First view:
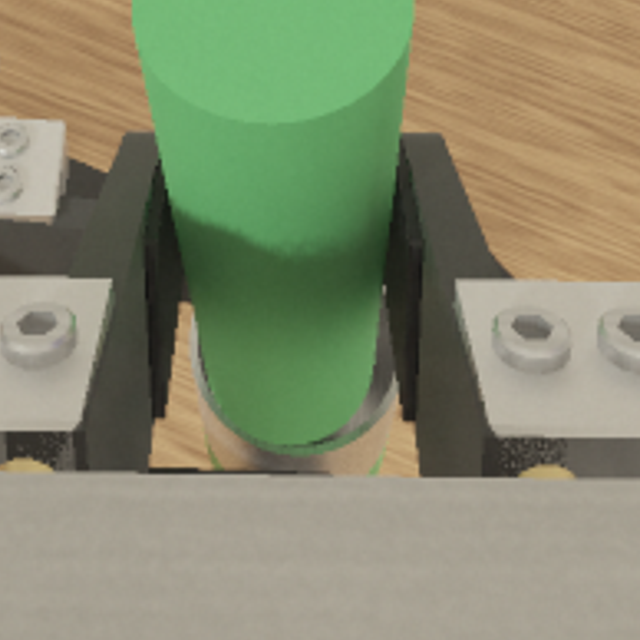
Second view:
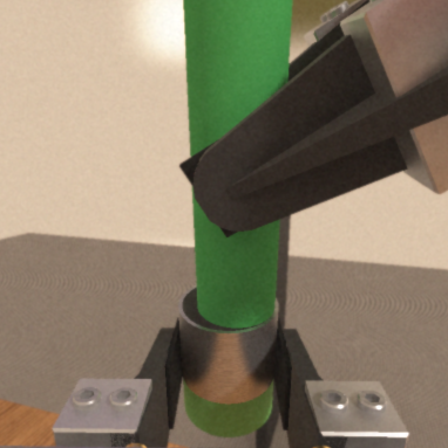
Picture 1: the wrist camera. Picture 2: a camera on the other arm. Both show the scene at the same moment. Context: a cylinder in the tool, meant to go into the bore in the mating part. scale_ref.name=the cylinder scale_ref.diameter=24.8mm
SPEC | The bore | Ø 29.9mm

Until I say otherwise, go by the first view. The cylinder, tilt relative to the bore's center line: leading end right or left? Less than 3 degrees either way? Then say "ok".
ok

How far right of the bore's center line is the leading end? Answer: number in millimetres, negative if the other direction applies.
-1

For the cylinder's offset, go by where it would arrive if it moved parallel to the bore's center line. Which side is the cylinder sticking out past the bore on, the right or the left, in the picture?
left

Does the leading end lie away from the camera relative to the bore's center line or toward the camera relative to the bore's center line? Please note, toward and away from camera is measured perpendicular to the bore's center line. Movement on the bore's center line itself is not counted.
Toward
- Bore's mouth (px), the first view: [297, 339]
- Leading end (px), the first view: [289, 355]
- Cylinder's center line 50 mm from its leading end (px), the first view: [281, 199]
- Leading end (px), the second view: [236, 304]
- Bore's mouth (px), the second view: [228, 303]
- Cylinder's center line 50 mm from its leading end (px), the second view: [236, 147]
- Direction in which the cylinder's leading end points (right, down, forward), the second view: [0.02, 0.89, 0.45]
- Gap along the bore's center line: 0 mm
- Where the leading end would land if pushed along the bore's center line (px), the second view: [236, 305]
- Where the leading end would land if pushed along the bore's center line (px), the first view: [289, 356]
